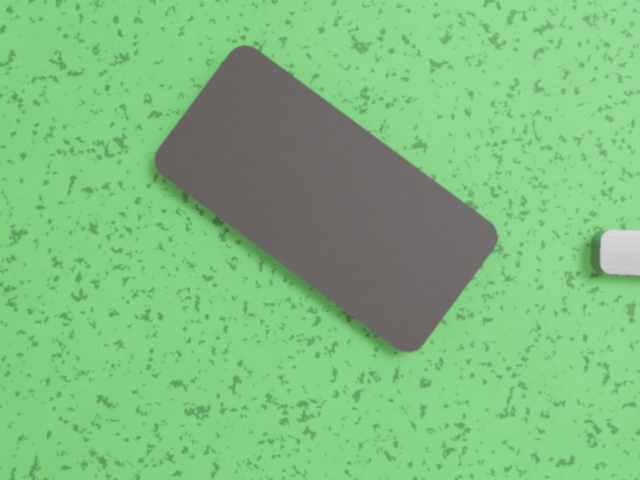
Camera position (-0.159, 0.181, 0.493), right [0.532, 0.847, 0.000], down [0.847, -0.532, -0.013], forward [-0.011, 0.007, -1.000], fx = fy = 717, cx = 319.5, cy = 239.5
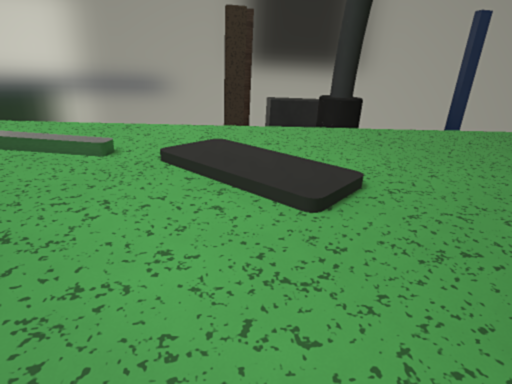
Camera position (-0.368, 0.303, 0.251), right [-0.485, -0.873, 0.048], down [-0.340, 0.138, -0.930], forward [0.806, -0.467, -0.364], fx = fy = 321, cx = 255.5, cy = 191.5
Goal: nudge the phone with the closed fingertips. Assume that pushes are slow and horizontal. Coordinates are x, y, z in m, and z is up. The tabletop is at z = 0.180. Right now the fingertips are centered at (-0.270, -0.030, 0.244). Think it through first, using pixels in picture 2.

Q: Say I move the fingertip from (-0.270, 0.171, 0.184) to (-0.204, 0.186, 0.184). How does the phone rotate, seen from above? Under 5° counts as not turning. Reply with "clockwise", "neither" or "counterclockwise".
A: Center of mass: (253, 165)
Path: (380, 211) to (285, 176)
Looking along the push, its line passes 0.002 m right of the center of mass.
That leaves almost no lever to turn it.
Answer: neither
